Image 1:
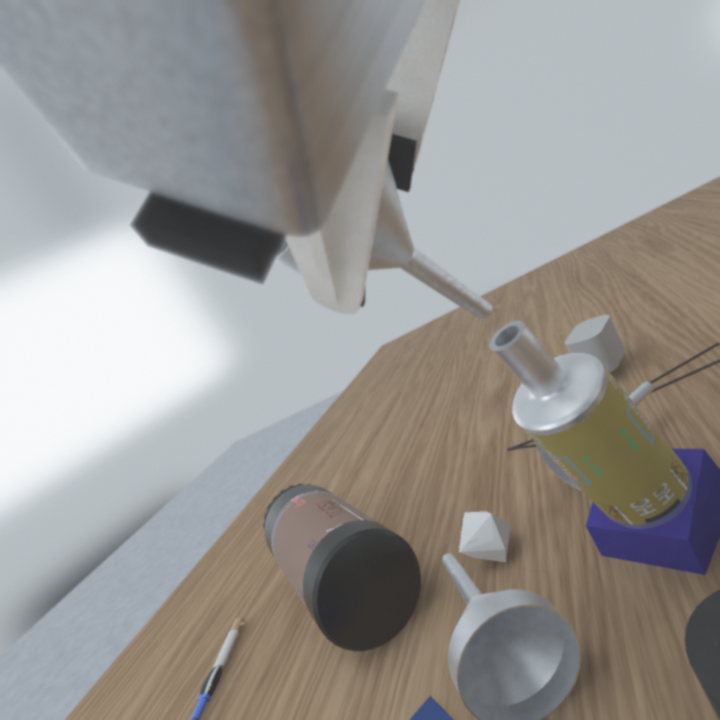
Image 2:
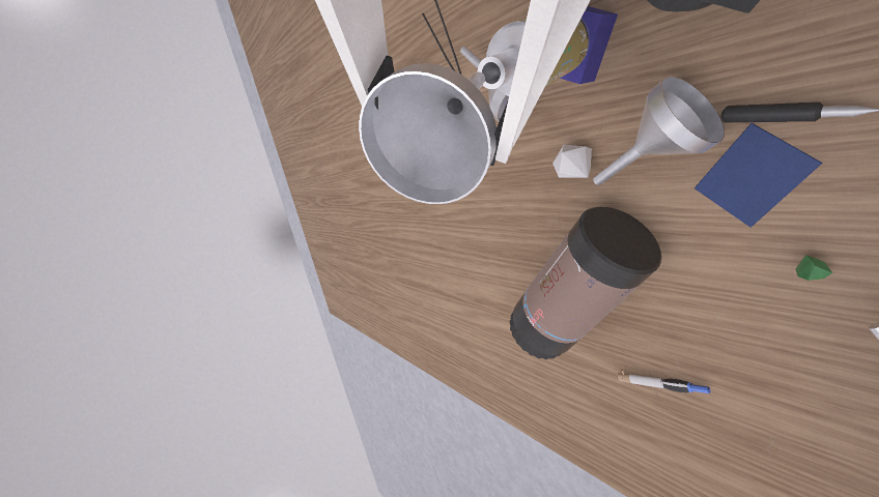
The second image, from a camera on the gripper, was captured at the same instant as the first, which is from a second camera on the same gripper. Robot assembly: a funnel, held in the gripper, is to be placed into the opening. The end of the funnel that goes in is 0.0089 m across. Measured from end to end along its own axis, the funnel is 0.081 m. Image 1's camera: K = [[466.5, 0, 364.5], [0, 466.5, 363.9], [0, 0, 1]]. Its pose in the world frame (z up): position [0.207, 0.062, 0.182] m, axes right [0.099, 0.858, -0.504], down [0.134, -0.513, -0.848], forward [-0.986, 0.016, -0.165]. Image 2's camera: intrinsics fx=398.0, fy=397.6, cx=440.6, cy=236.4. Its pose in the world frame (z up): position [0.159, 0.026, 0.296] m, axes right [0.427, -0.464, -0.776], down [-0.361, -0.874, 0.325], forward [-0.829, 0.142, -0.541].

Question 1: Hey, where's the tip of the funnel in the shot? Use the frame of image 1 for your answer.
x=485, y=312
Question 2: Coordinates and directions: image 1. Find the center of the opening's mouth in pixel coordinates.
x=506, y=335
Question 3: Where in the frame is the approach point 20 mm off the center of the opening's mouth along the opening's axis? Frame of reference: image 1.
x=476, y=301
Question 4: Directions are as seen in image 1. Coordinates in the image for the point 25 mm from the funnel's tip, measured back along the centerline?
x=438, y=279
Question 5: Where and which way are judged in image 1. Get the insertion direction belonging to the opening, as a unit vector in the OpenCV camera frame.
[0.69, 0.64, 0.33]
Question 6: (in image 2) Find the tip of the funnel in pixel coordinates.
x=478, y=78
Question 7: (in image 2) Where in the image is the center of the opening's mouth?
x=491, y=73
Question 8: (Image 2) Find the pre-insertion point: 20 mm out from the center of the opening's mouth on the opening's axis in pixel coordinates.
x=472, y=81
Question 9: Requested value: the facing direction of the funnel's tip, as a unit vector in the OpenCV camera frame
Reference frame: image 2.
[0.32, -0.59, 0.74]
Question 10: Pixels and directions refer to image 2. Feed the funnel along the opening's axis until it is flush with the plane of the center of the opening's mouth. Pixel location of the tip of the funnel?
x=490, y=73
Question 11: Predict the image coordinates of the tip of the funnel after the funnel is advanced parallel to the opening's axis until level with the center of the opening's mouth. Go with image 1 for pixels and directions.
x=506, y=335
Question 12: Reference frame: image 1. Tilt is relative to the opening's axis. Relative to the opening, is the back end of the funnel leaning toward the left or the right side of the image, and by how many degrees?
Toward the left side, 11 degrees
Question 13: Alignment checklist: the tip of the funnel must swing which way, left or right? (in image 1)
left
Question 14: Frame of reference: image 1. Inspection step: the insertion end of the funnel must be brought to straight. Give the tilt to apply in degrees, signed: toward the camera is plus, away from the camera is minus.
9°
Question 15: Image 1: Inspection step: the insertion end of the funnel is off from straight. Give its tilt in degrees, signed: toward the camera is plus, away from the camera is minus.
-9°
